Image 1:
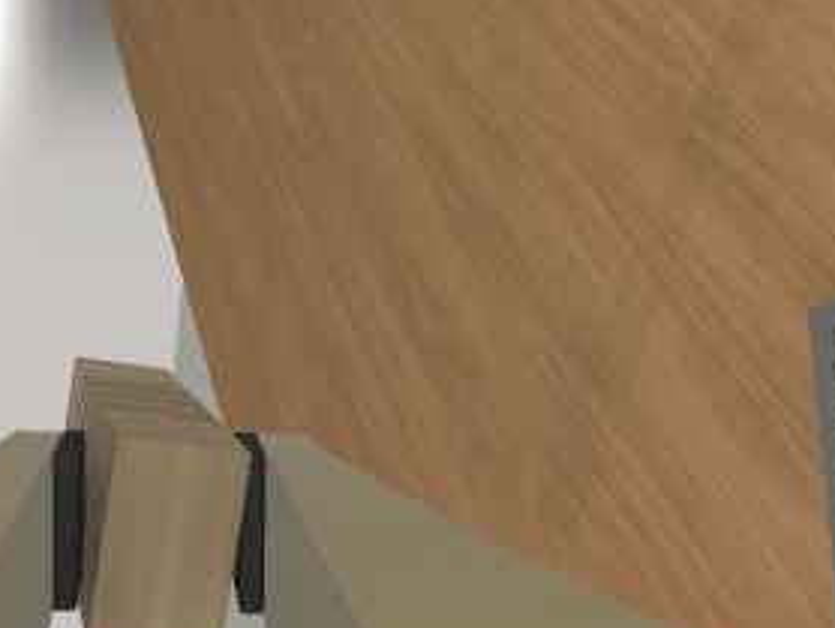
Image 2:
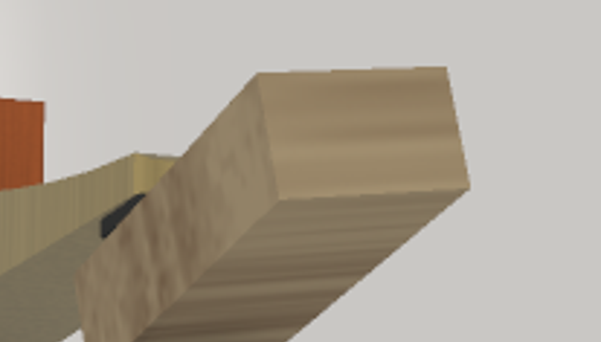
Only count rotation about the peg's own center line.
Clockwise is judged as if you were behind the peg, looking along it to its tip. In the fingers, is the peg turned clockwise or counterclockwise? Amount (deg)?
clockwise, 8°

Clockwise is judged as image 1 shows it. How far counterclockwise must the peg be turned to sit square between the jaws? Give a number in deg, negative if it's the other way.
+8

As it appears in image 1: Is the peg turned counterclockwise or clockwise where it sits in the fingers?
clockwise

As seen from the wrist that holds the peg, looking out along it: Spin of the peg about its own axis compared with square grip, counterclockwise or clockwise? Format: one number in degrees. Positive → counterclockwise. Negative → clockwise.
-8
